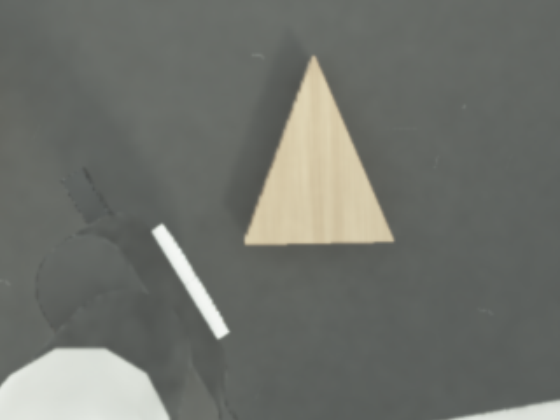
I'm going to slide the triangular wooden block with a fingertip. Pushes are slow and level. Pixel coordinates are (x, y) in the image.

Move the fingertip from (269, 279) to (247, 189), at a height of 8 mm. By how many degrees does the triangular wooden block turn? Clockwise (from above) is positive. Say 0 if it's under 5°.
44
